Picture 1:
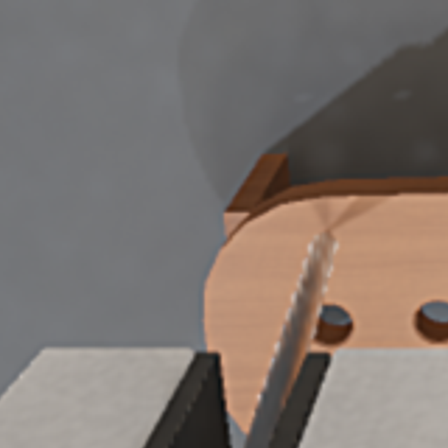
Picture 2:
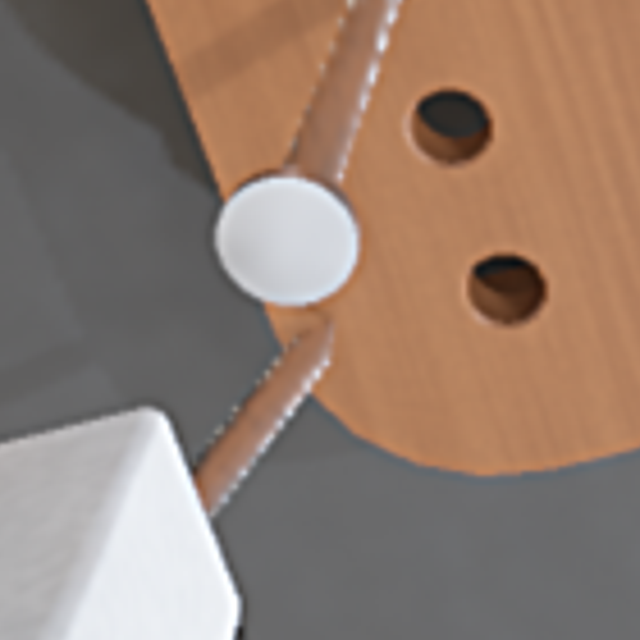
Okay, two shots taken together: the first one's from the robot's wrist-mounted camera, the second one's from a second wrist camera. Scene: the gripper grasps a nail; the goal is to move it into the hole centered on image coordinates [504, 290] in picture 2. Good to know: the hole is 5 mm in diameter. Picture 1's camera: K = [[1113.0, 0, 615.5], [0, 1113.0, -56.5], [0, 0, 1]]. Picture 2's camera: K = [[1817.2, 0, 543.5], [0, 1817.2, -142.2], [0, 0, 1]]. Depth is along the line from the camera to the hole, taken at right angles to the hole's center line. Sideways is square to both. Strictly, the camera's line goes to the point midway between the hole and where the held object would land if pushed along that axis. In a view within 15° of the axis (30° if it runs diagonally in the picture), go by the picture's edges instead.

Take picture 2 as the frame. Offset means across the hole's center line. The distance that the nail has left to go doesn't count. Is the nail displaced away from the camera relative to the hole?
Yes
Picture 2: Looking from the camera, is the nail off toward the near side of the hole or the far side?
Far side
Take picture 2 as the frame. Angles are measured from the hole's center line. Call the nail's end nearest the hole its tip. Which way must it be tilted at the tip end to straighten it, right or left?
left
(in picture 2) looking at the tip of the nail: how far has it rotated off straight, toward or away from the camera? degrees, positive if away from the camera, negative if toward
+3°
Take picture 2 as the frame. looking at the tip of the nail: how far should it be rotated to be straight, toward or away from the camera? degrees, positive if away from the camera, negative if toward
-3°
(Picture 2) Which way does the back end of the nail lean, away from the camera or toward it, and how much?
Toward the camera, 3 degrees.
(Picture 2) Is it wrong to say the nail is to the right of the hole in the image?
Yes
